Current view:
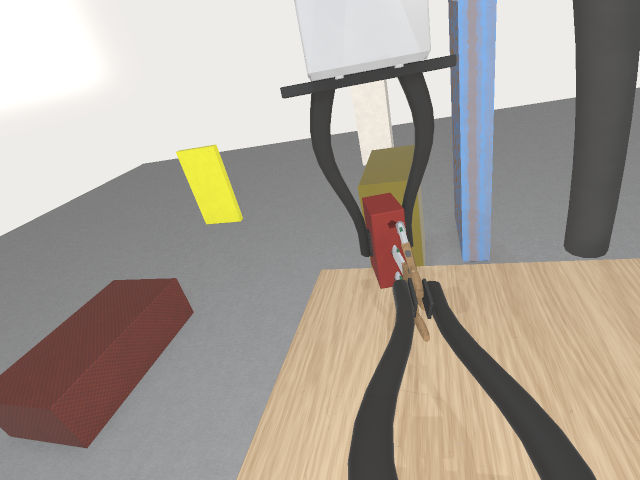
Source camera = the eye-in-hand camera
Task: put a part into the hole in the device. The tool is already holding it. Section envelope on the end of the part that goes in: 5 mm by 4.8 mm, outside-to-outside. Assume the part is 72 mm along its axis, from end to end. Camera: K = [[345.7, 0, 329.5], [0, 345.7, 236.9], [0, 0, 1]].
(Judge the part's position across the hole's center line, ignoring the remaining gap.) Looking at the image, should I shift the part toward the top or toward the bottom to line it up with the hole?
Shift it toward the bottom of the image.
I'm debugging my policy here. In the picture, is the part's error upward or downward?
Upward
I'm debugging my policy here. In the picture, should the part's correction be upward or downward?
Downward
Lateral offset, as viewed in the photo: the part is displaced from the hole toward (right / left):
Right
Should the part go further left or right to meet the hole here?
left
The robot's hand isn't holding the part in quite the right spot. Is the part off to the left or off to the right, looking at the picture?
It's off to the right.
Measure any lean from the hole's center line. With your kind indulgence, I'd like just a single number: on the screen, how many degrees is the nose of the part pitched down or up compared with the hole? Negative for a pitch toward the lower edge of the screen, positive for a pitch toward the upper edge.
+5°
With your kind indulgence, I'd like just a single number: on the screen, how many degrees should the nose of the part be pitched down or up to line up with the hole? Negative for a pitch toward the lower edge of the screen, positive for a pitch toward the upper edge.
-5°
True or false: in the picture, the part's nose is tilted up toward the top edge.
True
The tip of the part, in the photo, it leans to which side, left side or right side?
right
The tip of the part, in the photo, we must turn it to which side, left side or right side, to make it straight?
left
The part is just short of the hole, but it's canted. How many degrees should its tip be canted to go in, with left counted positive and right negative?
+6°
